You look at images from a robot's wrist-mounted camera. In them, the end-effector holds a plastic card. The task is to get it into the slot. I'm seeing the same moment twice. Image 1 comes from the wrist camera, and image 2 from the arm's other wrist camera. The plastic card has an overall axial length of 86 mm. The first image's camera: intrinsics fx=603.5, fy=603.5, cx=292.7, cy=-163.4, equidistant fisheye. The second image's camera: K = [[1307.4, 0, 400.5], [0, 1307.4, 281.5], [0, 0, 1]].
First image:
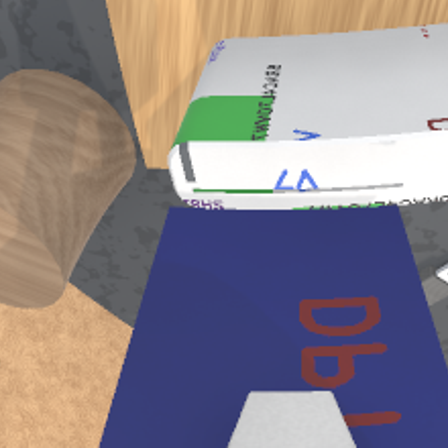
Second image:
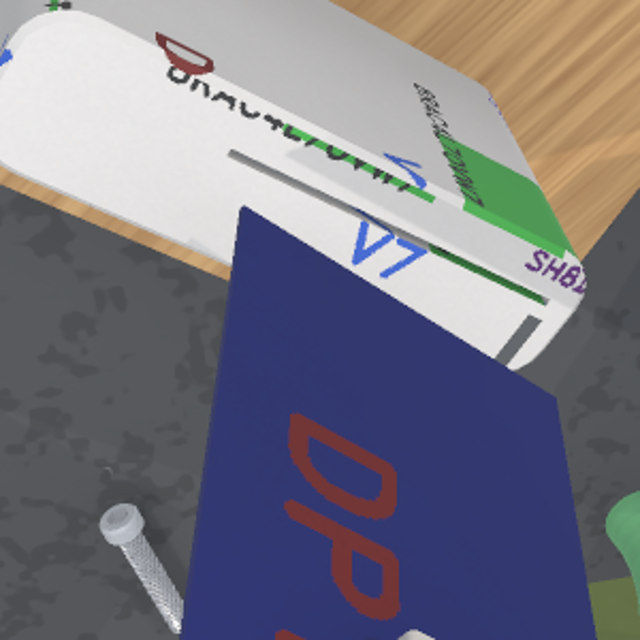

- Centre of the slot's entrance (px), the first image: [296, 190]
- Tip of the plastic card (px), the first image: [283, 210]
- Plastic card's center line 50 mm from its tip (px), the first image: [284, 368]
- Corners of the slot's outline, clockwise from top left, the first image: [196, 188], [399, 183], [399, 186], [196, 192]
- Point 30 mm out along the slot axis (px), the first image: [286, 277]
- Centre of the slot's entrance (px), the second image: [398, 232]
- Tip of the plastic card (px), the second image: [407, 308]
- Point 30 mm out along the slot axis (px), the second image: [440, 360]
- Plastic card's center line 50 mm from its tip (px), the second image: [418, 603]
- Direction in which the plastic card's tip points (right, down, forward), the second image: [-0.02, -0.60, 0.80]
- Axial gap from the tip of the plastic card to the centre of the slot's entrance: 12 mm
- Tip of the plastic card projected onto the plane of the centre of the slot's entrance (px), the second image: [392, 260]
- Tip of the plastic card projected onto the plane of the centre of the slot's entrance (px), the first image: [287, 178]

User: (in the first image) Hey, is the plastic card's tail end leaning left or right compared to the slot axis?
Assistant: Right

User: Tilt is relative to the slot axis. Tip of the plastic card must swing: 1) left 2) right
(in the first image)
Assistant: 2

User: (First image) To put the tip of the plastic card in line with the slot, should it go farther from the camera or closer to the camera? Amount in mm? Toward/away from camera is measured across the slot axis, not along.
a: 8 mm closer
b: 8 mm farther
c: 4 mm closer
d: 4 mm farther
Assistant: d

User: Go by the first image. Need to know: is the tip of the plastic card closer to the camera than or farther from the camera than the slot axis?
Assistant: Closer

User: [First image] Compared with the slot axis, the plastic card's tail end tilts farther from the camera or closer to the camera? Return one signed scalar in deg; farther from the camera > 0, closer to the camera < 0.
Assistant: -8

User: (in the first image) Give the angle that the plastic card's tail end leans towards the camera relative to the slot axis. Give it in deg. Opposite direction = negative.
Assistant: 8

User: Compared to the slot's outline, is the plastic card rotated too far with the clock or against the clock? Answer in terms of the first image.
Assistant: with

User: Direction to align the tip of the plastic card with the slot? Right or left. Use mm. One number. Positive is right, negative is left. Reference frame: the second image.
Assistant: 2

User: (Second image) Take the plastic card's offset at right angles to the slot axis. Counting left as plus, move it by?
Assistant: -2 mm
